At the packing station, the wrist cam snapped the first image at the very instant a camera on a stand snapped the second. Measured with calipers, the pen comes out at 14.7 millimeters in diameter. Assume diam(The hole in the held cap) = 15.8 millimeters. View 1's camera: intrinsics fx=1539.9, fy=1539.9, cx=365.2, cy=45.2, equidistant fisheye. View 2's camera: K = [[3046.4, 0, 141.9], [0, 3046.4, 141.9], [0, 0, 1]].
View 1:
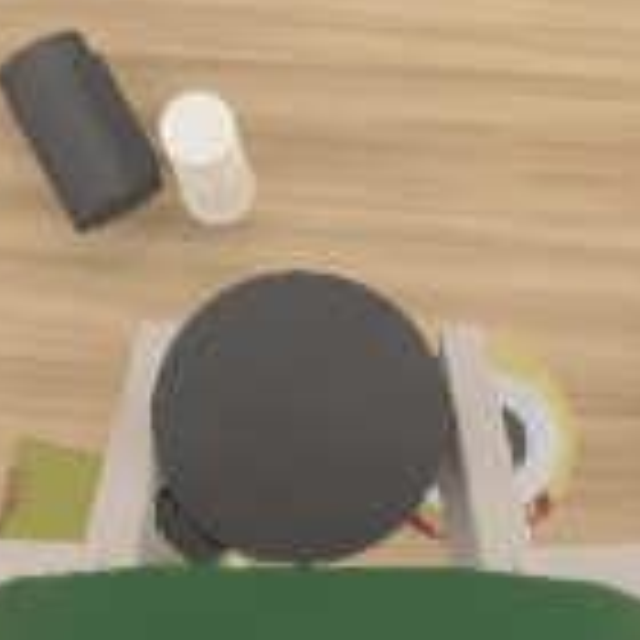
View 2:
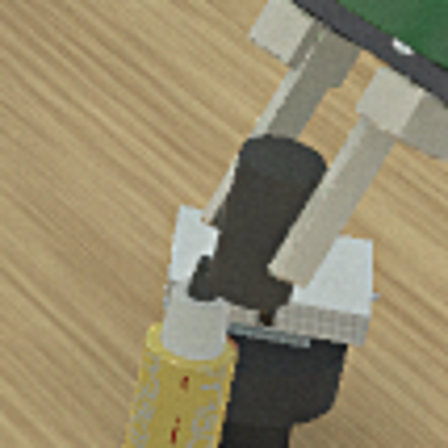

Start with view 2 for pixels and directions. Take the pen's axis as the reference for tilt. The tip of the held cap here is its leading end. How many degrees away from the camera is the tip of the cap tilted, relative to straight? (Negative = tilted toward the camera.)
2°

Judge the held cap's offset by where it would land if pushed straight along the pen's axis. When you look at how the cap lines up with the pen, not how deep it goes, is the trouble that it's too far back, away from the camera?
No

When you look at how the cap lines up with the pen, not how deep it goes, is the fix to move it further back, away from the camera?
Yes

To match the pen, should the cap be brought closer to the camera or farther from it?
Farther

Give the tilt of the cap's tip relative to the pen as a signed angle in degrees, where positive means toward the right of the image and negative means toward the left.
-3°

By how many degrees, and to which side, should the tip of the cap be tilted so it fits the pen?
3° to the right

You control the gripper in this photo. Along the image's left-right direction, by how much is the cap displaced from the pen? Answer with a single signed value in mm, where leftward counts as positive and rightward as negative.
-10 mm

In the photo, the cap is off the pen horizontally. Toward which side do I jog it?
The left side

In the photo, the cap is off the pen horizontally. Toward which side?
The right side
